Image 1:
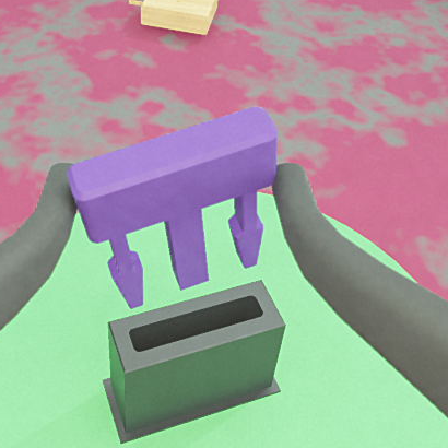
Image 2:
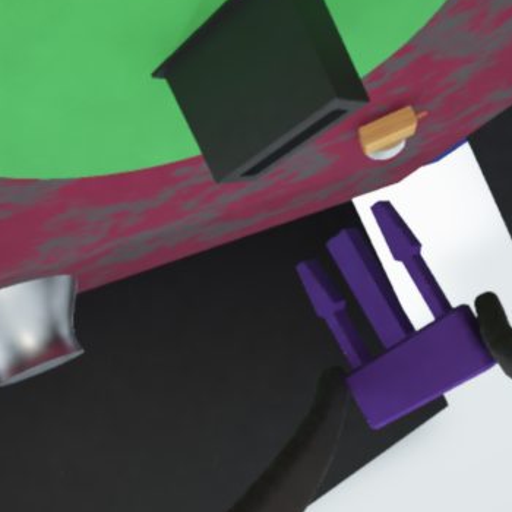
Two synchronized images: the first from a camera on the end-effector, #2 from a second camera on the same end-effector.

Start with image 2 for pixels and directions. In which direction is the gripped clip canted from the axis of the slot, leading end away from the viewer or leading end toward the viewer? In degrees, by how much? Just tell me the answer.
away, 10 degrees

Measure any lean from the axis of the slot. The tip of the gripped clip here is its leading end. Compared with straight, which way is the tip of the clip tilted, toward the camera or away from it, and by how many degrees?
Away from the camera, 10°

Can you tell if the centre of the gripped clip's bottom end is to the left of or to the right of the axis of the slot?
right

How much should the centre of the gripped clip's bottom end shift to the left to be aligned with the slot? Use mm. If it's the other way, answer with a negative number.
2

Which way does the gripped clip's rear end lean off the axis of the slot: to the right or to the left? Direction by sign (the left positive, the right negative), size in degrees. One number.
-5

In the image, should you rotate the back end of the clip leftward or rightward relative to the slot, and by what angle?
Leftward, 5°

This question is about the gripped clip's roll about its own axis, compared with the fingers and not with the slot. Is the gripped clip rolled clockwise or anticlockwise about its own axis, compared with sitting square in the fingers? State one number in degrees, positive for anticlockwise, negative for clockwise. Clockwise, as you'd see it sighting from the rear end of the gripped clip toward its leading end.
19

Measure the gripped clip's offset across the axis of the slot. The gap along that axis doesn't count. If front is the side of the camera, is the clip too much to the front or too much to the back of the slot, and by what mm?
Too much to the front, 6 mm.

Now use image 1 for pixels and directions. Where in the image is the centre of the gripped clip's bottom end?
(190, 276)

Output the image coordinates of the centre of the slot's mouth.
(197, 322)

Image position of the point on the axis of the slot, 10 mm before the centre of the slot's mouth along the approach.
(199, 299)

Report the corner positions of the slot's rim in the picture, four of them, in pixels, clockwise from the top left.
(127, 329), (254, 294), (265, 315), (135, 353)

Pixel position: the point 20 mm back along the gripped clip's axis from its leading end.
(183, 227)

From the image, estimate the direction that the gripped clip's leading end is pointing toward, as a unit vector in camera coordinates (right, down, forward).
[0.08, 0.65, 0.76]

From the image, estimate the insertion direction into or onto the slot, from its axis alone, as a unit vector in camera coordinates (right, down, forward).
[-0.03, 0.75, 0.66]

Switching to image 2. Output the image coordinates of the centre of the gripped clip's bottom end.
(340, 234)

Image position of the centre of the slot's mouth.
(291, 144)

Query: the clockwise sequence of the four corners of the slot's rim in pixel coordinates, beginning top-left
(237, 177), (334, 108), (350, 109), (255, 175)

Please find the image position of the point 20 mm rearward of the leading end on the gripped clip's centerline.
(381, 304)

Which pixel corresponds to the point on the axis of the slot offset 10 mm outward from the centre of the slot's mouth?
(308, 181)

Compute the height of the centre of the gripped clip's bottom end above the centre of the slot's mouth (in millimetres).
26 mm

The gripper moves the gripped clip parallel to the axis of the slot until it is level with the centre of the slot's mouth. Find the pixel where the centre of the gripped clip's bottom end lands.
(294, 135)

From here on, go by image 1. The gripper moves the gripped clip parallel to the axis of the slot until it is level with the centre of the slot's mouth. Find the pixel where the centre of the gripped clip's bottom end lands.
(185, 341)

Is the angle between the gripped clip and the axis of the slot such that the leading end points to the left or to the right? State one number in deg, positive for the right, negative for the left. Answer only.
6

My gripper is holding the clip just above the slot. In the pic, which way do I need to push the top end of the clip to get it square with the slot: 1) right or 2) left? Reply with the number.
1

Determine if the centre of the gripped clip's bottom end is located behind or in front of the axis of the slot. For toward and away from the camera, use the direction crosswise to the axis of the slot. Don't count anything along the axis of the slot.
in front

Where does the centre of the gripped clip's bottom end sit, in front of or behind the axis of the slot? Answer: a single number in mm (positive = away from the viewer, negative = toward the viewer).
-6
